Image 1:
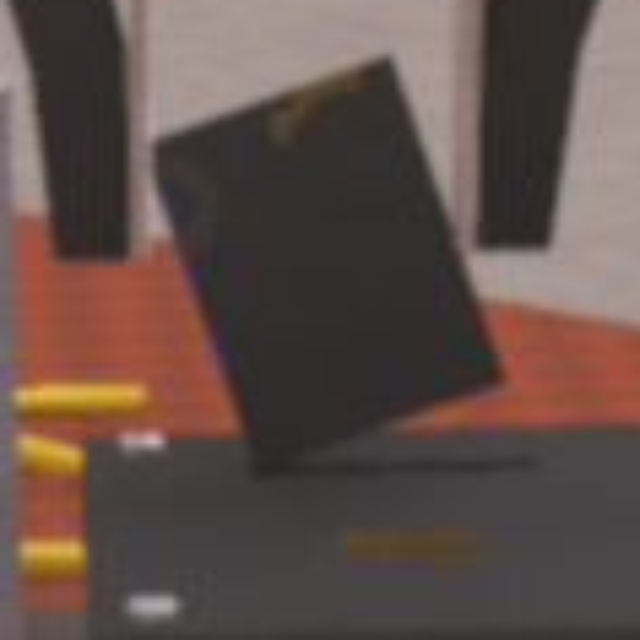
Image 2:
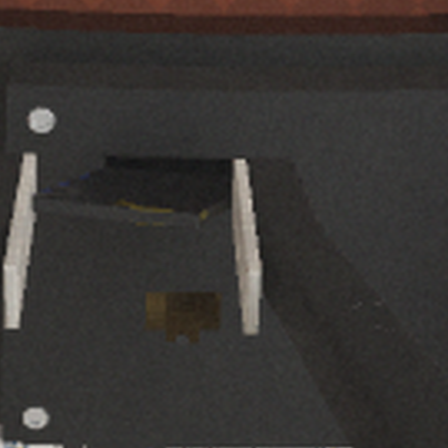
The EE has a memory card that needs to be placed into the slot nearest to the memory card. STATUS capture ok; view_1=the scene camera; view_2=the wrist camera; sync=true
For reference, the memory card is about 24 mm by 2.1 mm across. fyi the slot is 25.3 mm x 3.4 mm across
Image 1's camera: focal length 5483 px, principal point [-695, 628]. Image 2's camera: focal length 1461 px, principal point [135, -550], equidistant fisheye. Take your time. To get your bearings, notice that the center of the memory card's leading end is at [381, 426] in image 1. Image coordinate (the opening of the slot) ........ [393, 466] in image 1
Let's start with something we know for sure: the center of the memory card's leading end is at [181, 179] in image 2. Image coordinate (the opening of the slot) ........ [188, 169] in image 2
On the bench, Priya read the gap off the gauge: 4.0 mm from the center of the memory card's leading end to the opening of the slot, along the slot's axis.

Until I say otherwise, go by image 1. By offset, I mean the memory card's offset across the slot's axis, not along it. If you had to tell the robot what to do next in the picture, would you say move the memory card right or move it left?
I'd say move it right.
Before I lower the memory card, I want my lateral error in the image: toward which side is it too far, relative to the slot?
The left.
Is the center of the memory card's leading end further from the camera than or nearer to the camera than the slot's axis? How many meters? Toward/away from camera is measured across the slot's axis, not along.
nearer, 0.0006 m
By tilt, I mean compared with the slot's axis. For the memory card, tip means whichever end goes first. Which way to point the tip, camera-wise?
Away from the camera.
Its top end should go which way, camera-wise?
Toward the camera.
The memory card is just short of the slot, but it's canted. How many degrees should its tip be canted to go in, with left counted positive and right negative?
+19°
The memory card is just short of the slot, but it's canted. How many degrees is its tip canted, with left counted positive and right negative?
-19°
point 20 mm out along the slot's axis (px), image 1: [392, 254]
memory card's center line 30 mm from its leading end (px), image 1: [271, 119]
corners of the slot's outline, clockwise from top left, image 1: [252, 464], [532, 457], [535, 468], [254, 474]
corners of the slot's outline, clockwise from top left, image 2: [106, 157], [270, 160], [269, 180], [106, 177]
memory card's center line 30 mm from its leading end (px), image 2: [115, 210]
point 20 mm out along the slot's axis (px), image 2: [191, 207]
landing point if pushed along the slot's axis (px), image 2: [181, 172]
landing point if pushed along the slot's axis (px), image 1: [381, 468]
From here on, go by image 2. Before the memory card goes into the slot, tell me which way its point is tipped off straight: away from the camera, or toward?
Away
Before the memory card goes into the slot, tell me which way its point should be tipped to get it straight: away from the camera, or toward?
Toward
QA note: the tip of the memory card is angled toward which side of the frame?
Right
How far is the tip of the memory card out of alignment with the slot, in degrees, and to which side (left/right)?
18 degrees, right
